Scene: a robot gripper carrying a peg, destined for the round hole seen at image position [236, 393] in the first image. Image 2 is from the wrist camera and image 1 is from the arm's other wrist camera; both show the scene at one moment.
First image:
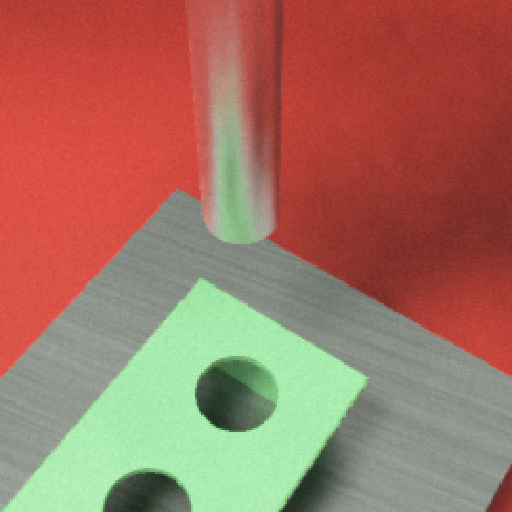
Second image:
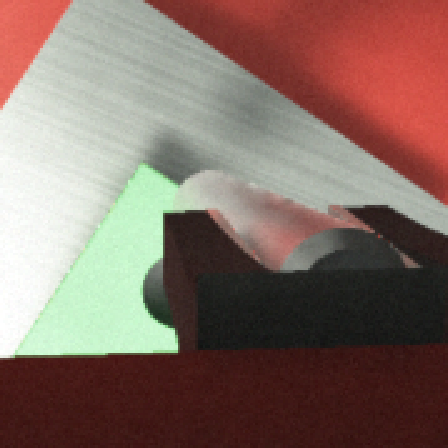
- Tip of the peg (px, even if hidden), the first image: (241, 218)
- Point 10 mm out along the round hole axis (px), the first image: (237, 366)
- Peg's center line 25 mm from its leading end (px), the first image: (238, 125)
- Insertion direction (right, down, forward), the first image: [0.00, 0.63, 0.78]
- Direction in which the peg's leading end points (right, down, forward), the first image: [0.03, 0.61, 0.79]
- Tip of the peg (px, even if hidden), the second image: (209, 208)
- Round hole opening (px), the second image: (180, 291)
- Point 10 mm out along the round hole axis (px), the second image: (188, 298)
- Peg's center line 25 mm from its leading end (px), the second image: (233, 223)
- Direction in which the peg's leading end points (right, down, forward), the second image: [0.03, -0.14, 0.99]
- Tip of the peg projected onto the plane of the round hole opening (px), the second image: (183, 198)
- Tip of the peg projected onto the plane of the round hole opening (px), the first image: (240, 307)

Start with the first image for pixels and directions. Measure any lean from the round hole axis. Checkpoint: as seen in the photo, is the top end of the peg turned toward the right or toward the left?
left

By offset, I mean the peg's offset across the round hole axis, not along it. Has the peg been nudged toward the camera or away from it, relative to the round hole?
Away from it

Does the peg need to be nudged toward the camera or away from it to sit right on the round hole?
Toward it

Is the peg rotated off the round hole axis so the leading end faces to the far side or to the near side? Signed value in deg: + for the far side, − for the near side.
1
